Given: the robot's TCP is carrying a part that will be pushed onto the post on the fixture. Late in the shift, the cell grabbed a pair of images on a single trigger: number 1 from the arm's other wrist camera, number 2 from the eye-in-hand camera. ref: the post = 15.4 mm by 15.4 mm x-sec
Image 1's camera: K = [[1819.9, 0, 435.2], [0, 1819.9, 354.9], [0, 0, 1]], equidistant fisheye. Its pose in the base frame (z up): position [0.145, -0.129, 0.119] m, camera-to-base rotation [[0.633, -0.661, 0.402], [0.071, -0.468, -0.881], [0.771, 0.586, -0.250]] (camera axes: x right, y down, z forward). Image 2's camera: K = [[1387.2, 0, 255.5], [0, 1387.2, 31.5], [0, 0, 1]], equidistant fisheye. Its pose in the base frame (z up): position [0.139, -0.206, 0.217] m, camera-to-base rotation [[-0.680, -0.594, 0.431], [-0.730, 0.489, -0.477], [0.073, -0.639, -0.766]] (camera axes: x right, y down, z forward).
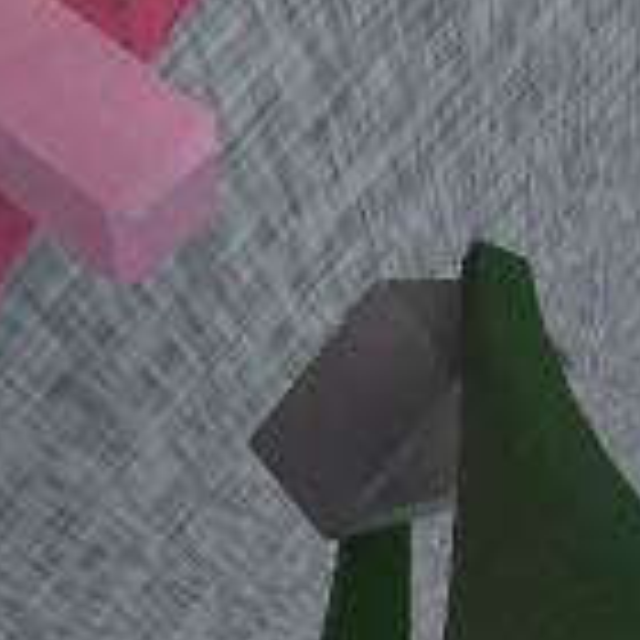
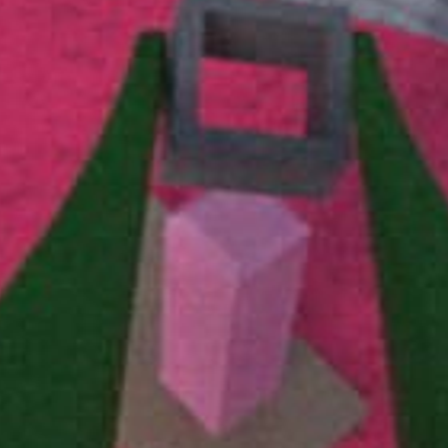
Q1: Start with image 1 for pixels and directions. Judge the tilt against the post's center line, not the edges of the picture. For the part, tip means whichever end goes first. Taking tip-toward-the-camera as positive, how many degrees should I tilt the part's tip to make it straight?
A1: 6 degrees

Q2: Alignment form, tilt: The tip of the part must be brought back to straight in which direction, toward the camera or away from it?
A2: The tip must be brought back 6° toward the camera.

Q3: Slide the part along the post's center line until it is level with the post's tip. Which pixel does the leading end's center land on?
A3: (178, 207)

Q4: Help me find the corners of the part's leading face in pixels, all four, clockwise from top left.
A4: (374, 278), (498, 274), (372, 426), (242, 445)

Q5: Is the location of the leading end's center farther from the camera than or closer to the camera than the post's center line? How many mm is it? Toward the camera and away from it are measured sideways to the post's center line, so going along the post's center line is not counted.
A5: Closer, 1.2 mm

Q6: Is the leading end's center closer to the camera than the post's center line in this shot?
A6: Yes

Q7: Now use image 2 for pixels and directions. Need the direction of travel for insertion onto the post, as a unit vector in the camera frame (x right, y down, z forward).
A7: [-0.07, 0.64, 0.77]

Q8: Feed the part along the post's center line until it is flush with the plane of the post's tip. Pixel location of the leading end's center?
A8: (233, 222)

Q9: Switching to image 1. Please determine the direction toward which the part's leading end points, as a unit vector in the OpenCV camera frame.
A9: [-0.61, -0.71, 0.34]

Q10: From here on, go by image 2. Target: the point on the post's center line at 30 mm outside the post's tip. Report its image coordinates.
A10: (254, 95)

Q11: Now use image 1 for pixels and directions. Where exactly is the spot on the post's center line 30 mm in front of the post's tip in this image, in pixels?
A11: (401, 386)

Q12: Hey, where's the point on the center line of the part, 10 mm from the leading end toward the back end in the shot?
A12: (436, 431)

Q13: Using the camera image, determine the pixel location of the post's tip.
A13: (179, 214)

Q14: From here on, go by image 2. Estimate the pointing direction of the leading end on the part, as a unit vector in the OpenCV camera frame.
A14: [-0.21, 0.49, 0.85]

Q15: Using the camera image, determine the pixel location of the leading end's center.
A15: (245, 116)

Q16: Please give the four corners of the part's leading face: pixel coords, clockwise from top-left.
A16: (166, 33), (327, 54), (326, 203), (156, 184)

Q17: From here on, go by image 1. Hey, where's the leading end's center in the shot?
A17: (373, 358)

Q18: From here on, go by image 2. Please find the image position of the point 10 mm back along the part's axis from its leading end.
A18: (261, 82)

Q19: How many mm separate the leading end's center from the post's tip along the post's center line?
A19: 26.3 mm

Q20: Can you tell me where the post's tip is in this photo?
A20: (239, 217)

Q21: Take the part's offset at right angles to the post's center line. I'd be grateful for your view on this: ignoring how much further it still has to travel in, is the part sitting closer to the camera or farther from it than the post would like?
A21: closer

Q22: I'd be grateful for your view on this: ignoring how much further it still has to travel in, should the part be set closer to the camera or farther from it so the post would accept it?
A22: farther
